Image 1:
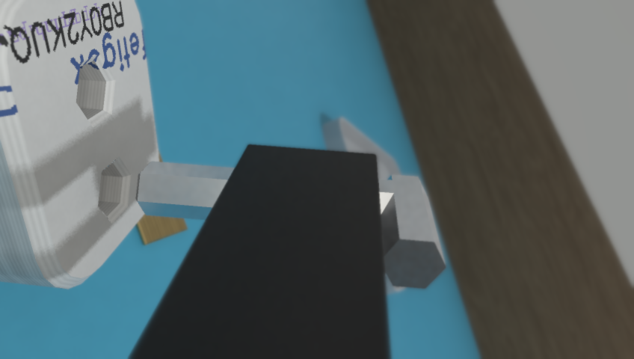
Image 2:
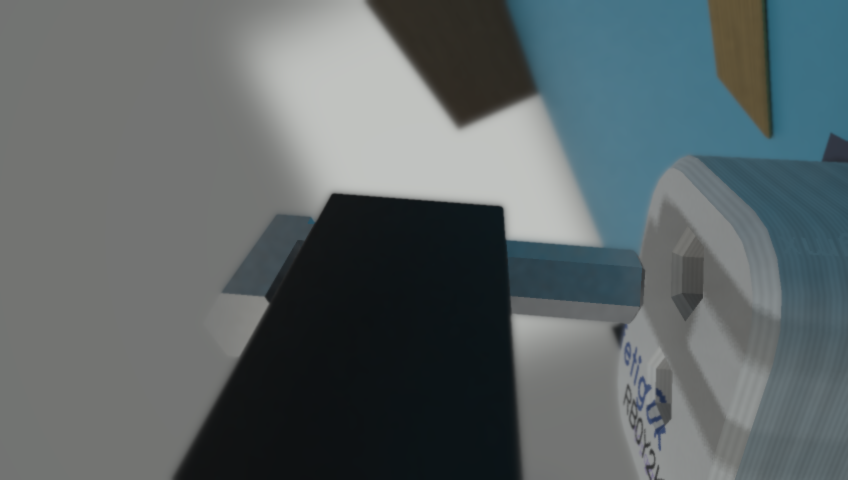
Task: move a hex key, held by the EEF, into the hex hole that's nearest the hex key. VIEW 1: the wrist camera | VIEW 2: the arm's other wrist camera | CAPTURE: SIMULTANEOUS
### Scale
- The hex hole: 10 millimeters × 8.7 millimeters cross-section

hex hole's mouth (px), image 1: (115, 190)
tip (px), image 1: (145, 187)
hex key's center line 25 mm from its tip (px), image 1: (283, 199)
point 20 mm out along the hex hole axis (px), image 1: (221, 199)
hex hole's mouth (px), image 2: (686, 273)
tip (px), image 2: (636, 287)
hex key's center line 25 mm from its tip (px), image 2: (444, 271)
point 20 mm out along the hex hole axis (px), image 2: (532, 265)
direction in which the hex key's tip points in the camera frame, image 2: [1.00, 0.08, -0.04]
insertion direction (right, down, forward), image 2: [1.00, 0.05, -0.02]
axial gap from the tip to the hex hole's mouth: 6.5 mm
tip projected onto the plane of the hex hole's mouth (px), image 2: (686, 289)
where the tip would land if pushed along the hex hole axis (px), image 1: (110, 184)
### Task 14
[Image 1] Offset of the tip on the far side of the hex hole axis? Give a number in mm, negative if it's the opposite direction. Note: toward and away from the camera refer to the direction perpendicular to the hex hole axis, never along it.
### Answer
-1.9
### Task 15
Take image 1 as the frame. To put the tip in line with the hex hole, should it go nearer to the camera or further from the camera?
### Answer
further
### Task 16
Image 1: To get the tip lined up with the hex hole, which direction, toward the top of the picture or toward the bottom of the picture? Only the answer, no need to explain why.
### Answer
down
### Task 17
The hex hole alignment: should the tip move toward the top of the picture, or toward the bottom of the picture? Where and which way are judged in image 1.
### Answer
down
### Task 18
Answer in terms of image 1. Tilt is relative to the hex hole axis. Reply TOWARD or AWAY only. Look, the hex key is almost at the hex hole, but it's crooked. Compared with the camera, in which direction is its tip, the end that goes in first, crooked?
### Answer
TOWARD
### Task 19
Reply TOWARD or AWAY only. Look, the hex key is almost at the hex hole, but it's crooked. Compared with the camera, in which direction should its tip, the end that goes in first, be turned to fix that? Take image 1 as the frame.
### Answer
AWAY
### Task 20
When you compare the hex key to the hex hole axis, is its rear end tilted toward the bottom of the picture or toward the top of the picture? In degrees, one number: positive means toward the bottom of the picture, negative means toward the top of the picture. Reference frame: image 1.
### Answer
0
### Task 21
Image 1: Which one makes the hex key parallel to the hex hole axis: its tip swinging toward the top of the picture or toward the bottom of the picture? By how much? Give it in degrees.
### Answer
0 deg
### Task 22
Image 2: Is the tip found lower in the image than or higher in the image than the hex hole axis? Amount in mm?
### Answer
2.1 mm lower
